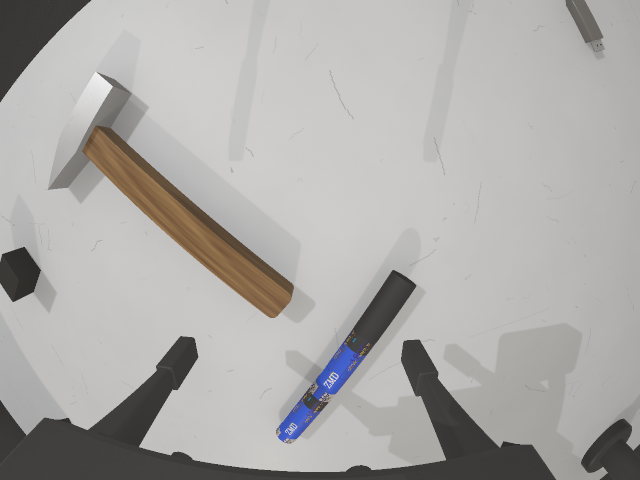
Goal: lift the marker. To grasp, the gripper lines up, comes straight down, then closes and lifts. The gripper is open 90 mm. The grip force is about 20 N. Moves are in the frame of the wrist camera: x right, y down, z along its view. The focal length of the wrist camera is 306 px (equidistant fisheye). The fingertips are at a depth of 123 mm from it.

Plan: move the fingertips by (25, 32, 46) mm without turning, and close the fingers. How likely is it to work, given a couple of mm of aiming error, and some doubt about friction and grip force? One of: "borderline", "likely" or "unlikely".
unlikely

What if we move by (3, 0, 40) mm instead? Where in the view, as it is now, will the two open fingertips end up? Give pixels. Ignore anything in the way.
(227, 325) and (388, 326)

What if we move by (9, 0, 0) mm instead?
(214, 349) and (420, 349)

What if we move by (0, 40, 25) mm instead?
(221, 398) and (384, 401)

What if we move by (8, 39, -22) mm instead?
(207, 448) and (423, 450)

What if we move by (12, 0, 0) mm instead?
(221, 349) and (427, 349)
